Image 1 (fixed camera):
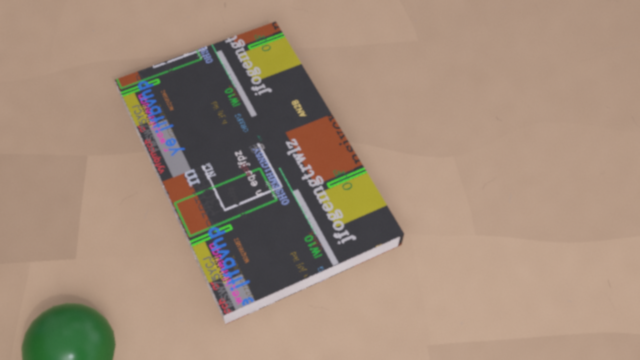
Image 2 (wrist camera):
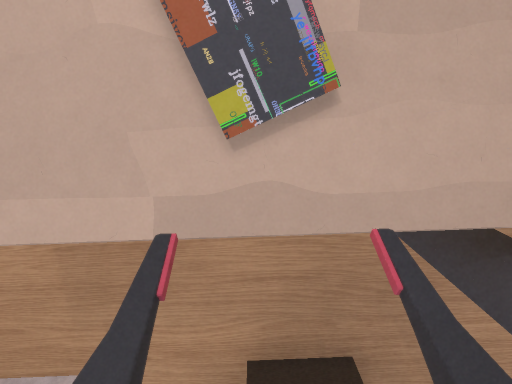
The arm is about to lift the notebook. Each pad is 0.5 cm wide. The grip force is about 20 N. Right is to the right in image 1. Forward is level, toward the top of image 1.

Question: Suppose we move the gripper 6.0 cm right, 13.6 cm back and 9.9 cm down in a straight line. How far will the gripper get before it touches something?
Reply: About 14.8 cm
